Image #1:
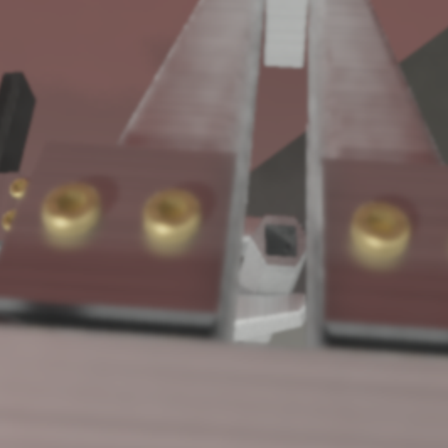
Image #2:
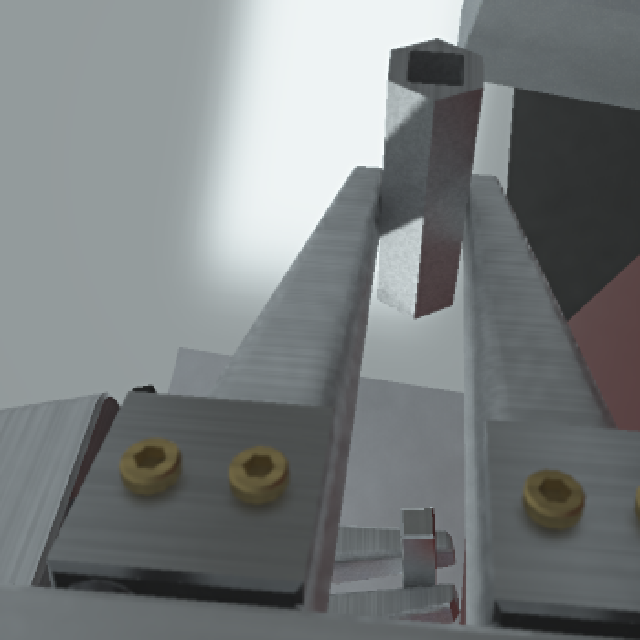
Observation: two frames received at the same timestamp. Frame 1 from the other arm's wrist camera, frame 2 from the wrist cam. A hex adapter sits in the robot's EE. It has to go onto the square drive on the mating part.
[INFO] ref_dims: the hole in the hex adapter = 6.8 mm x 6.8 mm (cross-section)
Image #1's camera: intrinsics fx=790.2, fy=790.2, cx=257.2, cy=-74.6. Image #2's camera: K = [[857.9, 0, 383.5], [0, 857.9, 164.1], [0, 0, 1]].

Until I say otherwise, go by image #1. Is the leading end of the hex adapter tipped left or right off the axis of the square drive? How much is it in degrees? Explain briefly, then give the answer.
Leading end at (280, 240)
20 mm back along its center line: (266, 282)
If it were straight, that would be at (278, 289)
The difference has a component of 12.0 px left
At about 4.49 px/mm, that's 12.0 / 4.49 = 2.7 mm
Its rear end leans asin(2.7 / 20) = 8° that way, so its leading end points right
So: 8 degrees right
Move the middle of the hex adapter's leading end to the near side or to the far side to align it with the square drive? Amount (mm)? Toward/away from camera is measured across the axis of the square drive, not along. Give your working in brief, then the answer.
Image #1: leading end at (280, 240), square drive at (284, 54)
Image #2: leading end at (415, 286), square drive at (417, 521)
Let g be the gap along the axis, d the offset away from image #1's camera, and s the offset to the right in image #1
s ≈ 1.3 mm
In image #1 it looks 38.0 mm out along the axis: 0.69 g - 0.73 d + 0.01 s = 38.0
In image #2 it looks 0.4 mm across the axis (right is positive): 1.0 d - 0.02 s = 0.4
Solving: g = 55.5 mm, d = 0.4 mm
So: 0.4 mm to the near side
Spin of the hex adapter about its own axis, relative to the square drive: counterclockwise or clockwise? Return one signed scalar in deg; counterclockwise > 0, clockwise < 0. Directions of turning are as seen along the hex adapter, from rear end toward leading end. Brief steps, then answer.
Across its leading end, its midline runs from (251, 238) to (309, 242)
Matched to the square drive, that would run from (252, 236) to (309, 244)
So it's rolled about 4° clockwise
So: -4
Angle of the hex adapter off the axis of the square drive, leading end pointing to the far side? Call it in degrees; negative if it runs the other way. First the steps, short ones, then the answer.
Leading end at (280, 240)
20 mm back along its center line: (266, 282)
If it were straight, that would be at (278, 289)
The difference has a component of 6.1 px to the far side
At about 4.35 px/mm, that's 6.1 / 4.35 = 1.4 mm
Its rear end leans asin(1.4 / 20) = 4° that way, so its leading end points to the near side
So: -4
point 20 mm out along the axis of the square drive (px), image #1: (280, 131)
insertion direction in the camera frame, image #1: [0.01, -0.79, -0.61]
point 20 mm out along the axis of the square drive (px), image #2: (416, 450)
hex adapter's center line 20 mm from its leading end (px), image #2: (425, 187)
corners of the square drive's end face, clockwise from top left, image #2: (403, 508), (431, 508), (433, 534), (403, 535)
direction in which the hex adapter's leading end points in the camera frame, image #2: [-0.04, 0.75, 0.66]
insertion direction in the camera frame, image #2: [0.03, 0.83, 0.55]
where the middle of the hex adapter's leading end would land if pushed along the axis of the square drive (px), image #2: (420, 515)
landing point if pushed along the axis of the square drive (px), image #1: (292, 52)
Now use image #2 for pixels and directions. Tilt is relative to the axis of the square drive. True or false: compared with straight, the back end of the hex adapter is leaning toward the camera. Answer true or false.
true
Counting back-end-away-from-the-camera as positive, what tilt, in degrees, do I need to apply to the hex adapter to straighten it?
8 degrees
